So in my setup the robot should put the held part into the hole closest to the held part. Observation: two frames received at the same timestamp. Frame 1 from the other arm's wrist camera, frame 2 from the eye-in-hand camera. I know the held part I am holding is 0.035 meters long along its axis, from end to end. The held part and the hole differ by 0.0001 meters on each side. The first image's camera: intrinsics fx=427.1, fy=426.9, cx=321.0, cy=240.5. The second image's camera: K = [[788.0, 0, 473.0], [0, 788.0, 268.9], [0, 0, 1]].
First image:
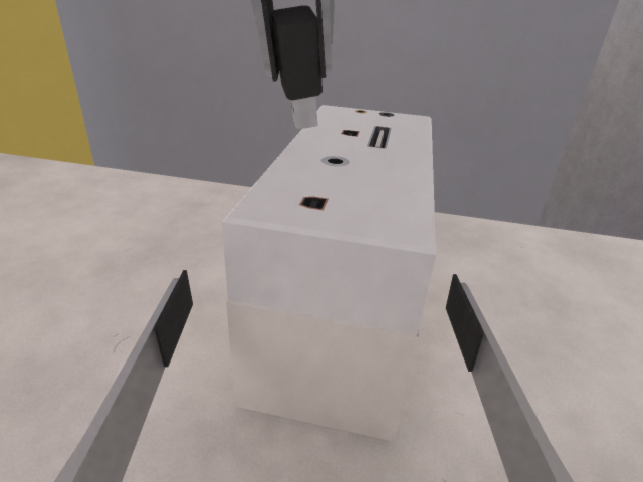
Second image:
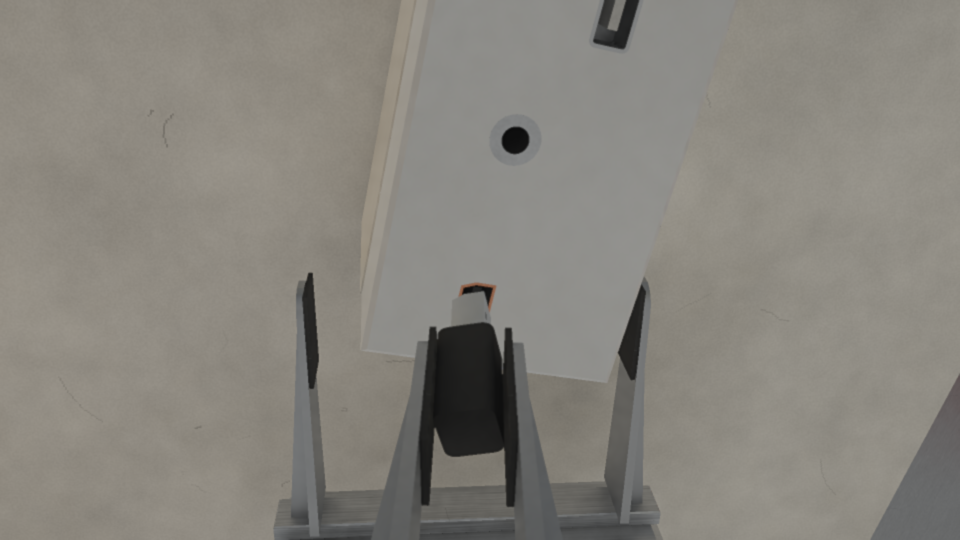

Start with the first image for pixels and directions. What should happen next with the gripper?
Swing the held part's rear end 7° to the right and 15° away from the viewer, pivoting on its tip. Turn it 25° clockwise, as seen from its rear end. Move the held part 4.1 mm to the right and 11.5 mm toward the viewer. Then slide it straight in.
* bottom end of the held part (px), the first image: (305, 122)
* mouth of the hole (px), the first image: (313, 202)
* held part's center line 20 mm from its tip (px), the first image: (299, 65)
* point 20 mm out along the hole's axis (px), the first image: (316, 148)
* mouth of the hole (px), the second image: (475, 299)
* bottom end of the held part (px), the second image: (471, 306)
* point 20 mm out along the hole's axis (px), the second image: (485, 338)
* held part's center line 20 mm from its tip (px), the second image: (470, 374)
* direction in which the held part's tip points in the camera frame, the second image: [0.01, -0.65, 0.76]
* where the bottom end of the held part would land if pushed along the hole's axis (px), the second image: (459, 259)
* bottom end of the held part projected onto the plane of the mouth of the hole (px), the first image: (303, 188)
